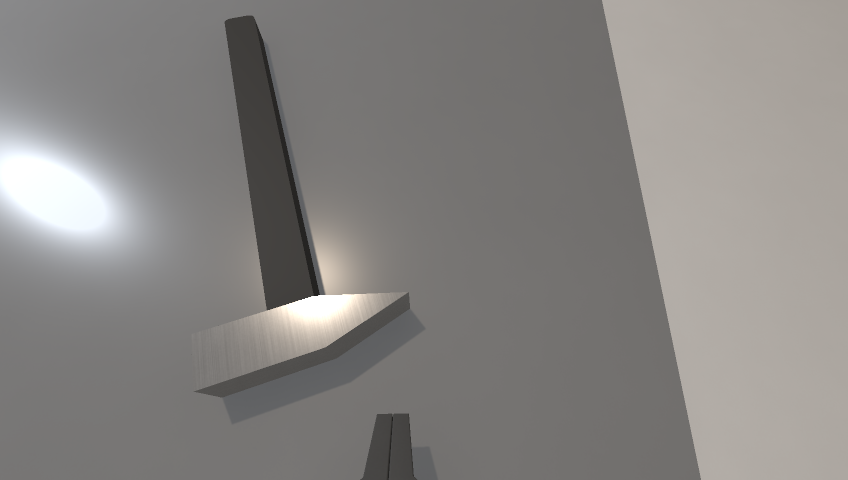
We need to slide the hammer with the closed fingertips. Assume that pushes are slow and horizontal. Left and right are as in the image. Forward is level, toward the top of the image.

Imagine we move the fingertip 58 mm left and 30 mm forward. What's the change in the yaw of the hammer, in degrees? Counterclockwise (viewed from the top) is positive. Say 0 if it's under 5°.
-11
